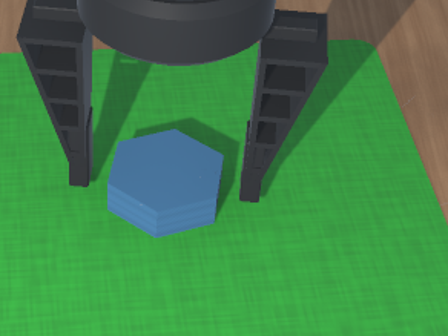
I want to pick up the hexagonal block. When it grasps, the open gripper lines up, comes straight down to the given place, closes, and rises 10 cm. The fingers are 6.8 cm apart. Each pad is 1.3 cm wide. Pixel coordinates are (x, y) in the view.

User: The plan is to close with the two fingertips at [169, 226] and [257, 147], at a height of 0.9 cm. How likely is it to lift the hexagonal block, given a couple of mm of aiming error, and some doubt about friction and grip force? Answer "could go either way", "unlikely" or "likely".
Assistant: unlikely
